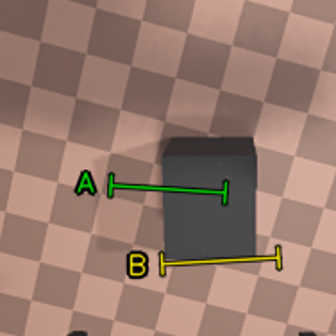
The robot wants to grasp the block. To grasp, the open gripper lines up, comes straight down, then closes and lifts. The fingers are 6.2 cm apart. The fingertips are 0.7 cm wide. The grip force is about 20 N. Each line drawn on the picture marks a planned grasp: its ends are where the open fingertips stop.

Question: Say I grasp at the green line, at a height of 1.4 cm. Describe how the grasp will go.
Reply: A finger hits the block on the way in.
